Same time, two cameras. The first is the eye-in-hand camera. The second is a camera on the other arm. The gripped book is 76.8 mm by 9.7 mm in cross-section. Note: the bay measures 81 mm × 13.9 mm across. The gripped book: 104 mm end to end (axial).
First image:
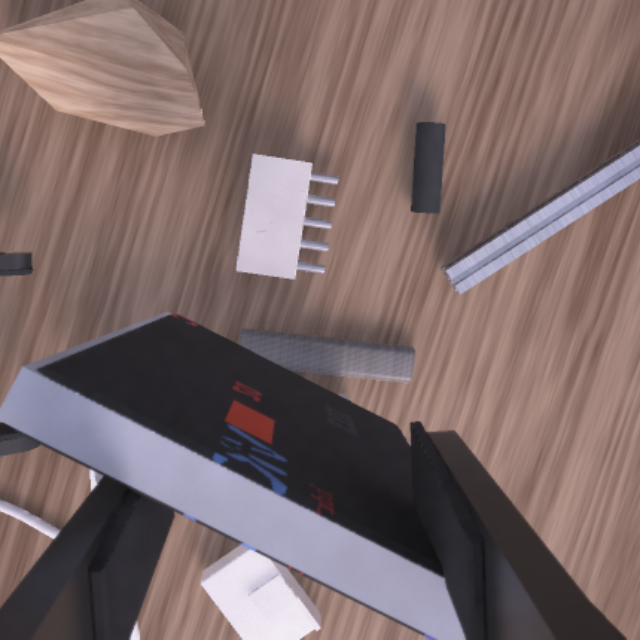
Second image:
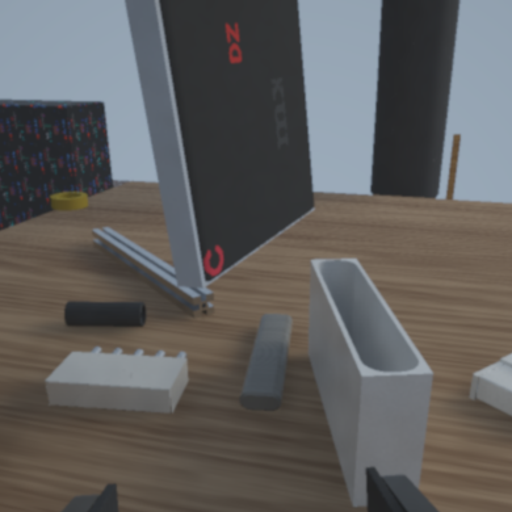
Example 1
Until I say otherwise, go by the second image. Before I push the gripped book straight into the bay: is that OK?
No. Tilt the gripped book's rear end 6 degrees right, pivoting on its leading end. Twist it 30 degrees counterclockwise, as seen from its rear end. Move the gripped book 30.6 mm right and 14.7 mm towards the camera. Then push it straight in.

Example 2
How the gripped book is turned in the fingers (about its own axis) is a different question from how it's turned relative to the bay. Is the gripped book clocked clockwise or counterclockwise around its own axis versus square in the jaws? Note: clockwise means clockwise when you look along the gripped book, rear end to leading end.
clockwise
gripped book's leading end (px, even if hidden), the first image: (280, 383)
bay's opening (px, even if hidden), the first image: (225, 463)
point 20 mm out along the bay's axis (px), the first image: (218, 491)
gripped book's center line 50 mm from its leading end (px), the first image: (274, 424)
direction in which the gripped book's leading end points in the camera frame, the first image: [-0.05, 0.04, 1.00]
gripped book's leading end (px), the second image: (257, 241)
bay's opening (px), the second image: (358, 304)
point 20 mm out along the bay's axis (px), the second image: (362, 237)
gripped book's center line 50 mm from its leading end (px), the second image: (236, 66)
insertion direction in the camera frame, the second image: [0.00, 0.92, 0.40]
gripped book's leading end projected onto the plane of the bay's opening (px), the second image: (258, 283)
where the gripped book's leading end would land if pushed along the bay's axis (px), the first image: (281, 370)
